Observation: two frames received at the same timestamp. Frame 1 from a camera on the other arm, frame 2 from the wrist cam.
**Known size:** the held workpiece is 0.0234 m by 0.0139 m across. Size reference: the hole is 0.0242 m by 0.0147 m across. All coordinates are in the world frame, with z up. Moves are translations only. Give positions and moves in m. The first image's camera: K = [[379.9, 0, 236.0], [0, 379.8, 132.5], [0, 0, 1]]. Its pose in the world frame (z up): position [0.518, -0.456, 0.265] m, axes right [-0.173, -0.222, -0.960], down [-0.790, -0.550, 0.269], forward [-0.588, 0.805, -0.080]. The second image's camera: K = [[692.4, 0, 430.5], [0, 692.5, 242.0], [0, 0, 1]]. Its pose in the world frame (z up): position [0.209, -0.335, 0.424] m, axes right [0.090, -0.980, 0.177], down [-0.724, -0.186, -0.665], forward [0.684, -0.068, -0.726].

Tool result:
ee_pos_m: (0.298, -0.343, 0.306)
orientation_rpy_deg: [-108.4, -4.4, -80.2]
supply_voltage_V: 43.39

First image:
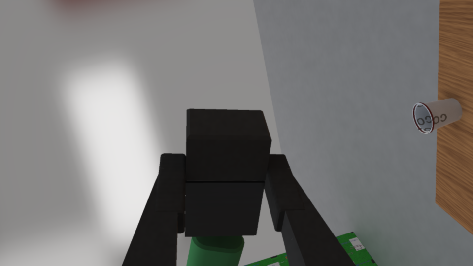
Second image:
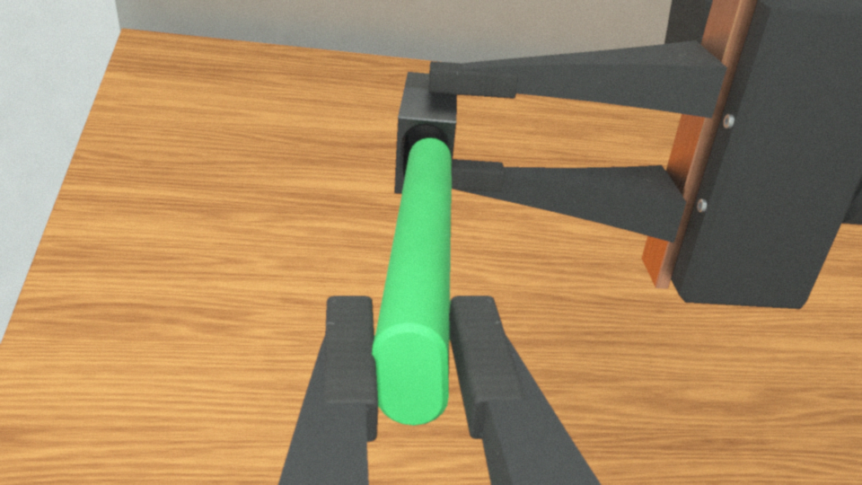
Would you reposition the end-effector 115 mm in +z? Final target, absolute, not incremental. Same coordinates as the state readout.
(0.298, -0.343, 0.421)
